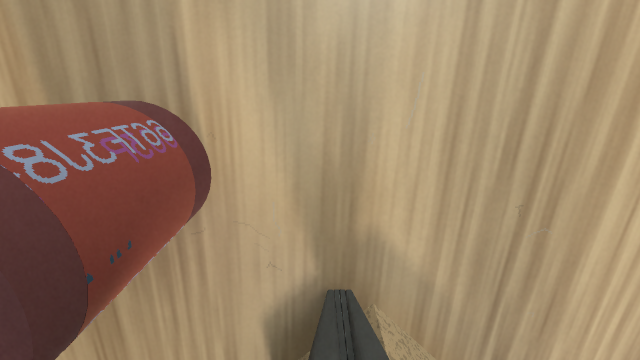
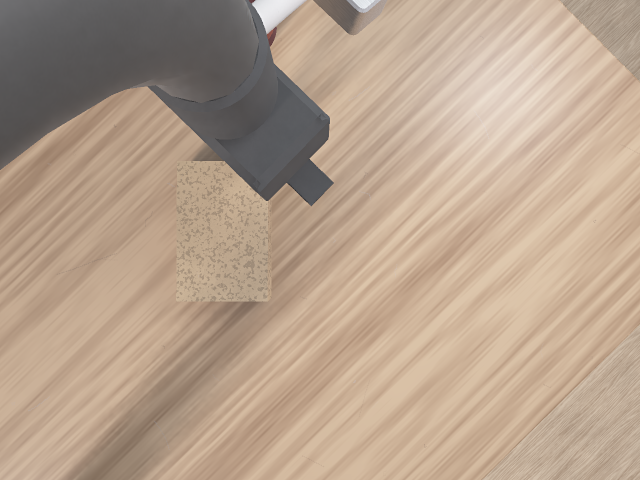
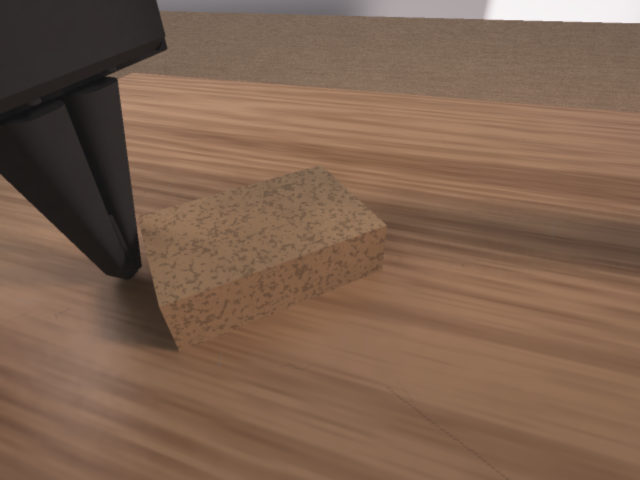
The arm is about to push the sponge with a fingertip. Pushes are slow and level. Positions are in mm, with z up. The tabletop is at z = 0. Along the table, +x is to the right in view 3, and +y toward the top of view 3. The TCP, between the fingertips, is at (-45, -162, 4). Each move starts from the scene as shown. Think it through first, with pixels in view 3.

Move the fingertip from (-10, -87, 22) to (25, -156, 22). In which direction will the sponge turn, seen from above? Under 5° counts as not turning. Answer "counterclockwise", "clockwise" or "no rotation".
Center of mass: (261, 243)
Path: (216, 165) to (258, 231)
Looking along the push, its line passes 1 mm right of the center of mass.
That leaves almost no lever to turn it.
Answer: no rotation

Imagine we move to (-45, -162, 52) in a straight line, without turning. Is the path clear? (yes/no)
Path of the gripper's tip: (124, 271) to (84, 191)
Height above the table: 4 mm to 52 mm
Nothing is in the way.
Answer: yes
